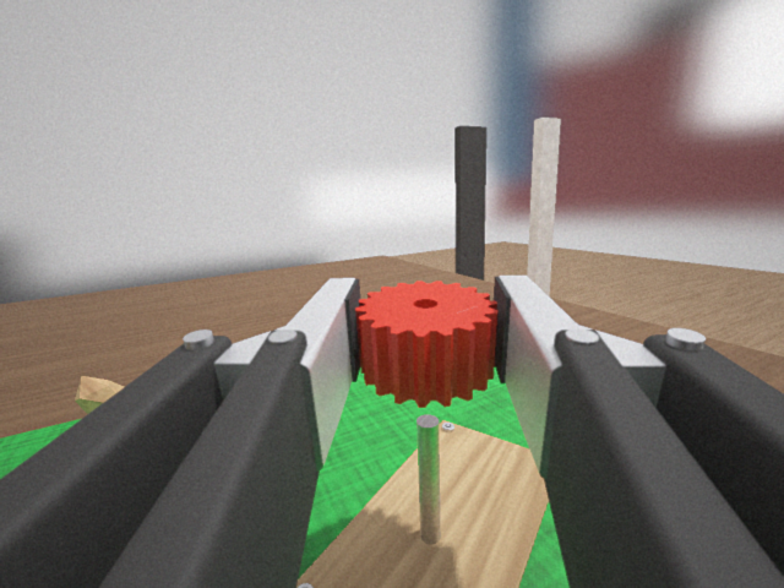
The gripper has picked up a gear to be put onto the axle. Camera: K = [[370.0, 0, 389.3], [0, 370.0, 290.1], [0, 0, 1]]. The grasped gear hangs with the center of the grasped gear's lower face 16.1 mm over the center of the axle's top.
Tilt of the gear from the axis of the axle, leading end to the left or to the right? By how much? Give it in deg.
1° left
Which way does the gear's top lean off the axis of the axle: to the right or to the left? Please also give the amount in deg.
1° right
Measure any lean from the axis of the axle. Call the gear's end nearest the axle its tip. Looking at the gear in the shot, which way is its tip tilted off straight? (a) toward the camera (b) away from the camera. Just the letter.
b
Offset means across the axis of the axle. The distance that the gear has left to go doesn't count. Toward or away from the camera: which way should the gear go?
Toward the camera
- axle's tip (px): (427, 421)
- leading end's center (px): (426, 365)
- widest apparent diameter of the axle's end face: 22 px
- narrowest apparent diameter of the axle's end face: 13 px
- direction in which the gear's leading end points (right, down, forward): [0.05, 0.94, 0.35]
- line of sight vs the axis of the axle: 56°
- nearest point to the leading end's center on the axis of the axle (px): (426, 368)
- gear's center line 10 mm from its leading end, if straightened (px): (425, 331)
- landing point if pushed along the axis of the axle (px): (427, 417)
